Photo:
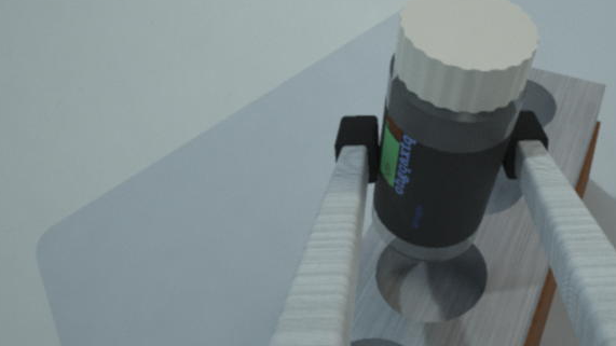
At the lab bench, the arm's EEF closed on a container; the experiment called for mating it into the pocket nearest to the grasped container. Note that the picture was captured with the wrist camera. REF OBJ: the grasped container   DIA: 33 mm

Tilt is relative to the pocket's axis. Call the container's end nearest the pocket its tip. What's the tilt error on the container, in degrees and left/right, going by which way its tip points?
8° left
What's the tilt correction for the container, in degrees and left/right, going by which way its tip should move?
8° right
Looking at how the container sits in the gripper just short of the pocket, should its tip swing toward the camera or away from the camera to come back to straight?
Its tip should swing 2° toward the camera.
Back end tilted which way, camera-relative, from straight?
Toward the camera.
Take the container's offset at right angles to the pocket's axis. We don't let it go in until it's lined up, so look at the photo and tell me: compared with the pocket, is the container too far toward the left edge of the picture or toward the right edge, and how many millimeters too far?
Toward the left edge, 2.1 mm
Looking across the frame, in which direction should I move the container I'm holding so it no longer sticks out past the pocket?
To the right.
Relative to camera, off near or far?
Far
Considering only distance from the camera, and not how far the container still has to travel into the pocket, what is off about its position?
It is too far from the camera
